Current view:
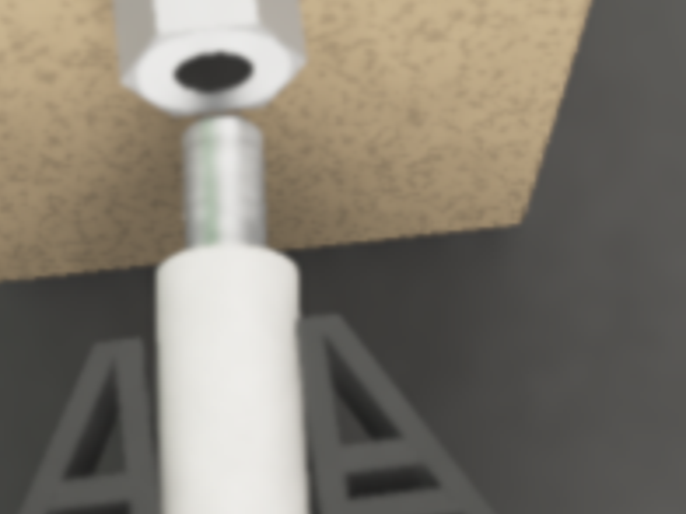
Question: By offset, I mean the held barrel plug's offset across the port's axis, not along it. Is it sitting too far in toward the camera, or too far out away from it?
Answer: Too far out away from it

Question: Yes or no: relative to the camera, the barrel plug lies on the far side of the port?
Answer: Yes

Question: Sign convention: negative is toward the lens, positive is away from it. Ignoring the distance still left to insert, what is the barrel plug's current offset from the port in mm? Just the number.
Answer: 2.3

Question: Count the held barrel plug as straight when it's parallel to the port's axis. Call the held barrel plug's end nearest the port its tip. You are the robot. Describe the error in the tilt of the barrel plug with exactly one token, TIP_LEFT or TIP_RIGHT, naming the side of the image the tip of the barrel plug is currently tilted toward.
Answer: TIP_RIGHT

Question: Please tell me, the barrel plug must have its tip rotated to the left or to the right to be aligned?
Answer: To the left.

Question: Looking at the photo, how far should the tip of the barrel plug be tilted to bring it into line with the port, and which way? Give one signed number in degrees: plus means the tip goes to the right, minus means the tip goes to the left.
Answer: -4°
